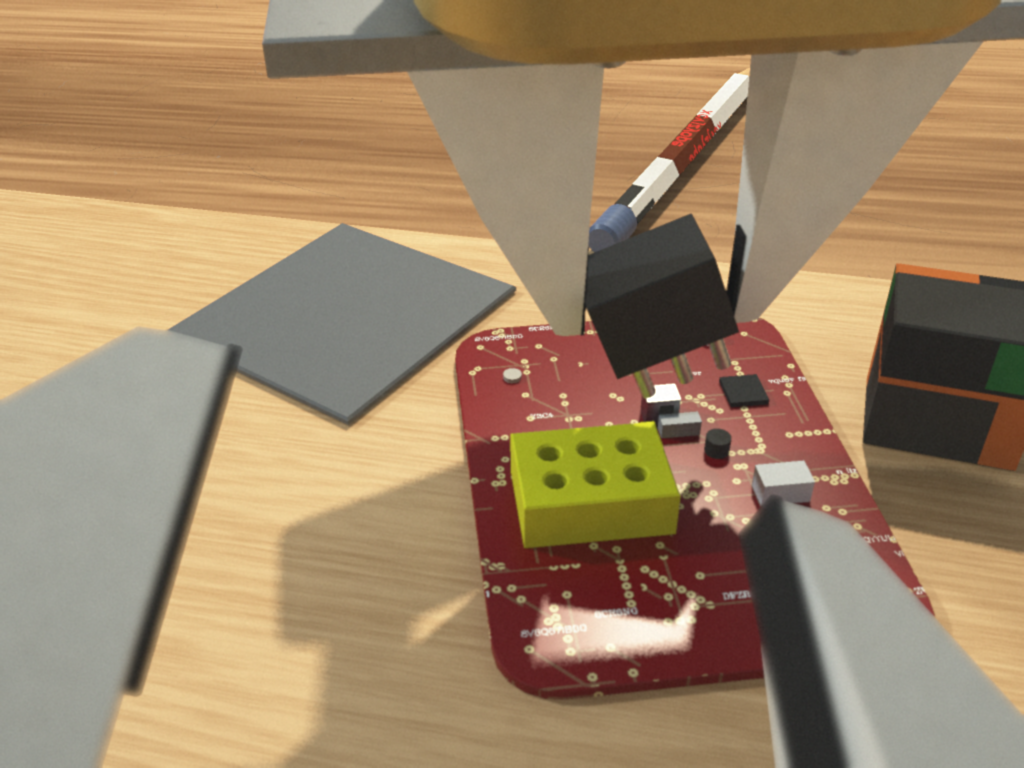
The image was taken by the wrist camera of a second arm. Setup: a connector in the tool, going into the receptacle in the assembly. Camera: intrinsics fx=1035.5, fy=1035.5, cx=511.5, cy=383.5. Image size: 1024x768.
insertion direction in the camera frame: [0.01, 0.79, 0.62]
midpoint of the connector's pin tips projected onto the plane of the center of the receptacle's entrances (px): (676, 405)
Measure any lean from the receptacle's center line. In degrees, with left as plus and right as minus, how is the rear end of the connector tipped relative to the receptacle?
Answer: +21°
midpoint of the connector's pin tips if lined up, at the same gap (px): (594, 422)
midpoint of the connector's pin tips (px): (681, 366)
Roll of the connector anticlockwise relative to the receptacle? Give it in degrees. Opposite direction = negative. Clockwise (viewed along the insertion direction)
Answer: 0
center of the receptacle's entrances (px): (592, 462)
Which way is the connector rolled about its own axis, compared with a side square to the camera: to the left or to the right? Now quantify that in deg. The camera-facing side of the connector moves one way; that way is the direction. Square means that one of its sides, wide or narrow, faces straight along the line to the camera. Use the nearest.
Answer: right, 1°
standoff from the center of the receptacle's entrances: 10.2 mm
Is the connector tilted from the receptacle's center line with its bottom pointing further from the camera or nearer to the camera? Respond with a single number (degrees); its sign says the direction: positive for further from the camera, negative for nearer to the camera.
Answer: 6
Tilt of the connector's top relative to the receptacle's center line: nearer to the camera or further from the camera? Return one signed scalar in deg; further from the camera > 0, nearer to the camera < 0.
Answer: -6
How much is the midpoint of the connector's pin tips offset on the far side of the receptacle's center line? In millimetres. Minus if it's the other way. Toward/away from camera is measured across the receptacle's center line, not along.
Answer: 20.3
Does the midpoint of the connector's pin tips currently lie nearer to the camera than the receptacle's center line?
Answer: no
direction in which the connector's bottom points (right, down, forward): [0.37, 0.70, 0.61]
